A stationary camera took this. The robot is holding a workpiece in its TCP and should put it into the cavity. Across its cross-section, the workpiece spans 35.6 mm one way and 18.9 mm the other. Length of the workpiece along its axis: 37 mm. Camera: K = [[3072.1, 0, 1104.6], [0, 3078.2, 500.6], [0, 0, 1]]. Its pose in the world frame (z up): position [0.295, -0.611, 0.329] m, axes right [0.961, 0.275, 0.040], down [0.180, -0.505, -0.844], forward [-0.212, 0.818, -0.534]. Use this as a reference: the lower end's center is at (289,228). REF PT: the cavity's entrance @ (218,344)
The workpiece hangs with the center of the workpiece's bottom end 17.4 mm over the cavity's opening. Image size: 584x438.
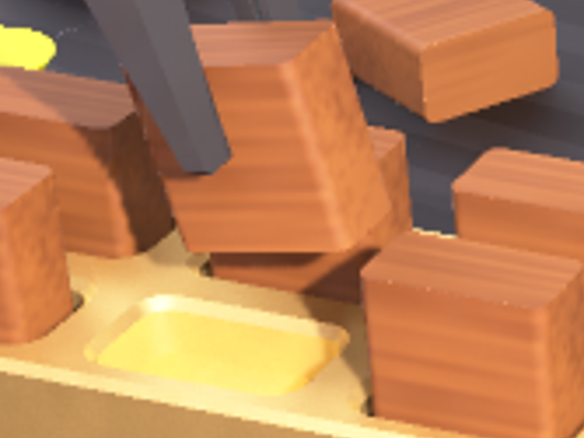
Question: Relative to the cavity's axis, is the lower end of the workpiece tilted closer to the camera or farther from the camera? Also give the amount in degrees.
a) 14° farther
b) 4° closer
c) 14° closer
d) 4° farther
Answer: b
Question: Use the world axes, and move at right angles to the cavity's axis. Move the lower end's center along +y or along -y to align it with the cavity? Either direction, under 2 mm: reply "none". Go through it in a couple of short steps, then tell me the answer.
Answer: Move right ≈ -14.9 mm, along [0.85, 0.53, 0.00]
Move farther from the camera ≈ -9.4 mm, along [-0.53, 0.85, 0.00]
y: -14.9 × 0.53 + -9.4 × 0.85 = -15.9 mm
Answer: -y
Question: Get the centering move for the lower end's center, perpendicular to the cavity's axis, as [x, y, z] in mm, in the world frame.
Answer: [-7.6, -16.0, 0.0]
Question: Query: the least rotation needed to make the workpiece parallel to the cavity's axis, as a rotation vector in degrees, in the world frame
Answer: [-2, 11, 0]
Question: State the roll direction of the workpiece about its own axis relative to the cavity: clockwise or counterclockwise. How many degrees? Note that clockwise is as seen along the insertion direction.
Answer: Clockwise, 1°
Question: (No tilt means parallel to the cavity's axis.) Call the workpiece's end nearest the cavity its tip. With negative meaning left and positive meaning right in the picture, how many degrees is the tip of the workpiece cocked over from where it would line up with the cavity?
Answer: 11°
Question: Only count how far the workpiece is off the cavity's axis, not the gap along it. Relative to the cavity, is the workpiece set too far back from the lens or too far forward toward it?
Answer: Too far back from the lens, 9.4 mm.
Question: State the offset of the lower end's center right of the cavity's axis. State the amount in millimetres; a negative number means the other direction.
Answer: +14.9
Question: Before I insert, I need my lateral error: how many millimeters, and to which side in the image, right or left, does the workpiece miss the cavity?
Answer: 14.9 mm, right
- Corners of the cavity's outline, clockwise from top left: (85,355), (153,297), (348,333), (285,394)
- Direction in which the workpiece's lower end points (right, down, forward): [0.16, 0.84, 0.51]
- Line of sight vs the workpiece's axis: 68°
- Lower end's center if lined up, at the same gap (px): (207,260)
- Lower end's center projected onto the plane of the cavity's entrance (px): (298,311)
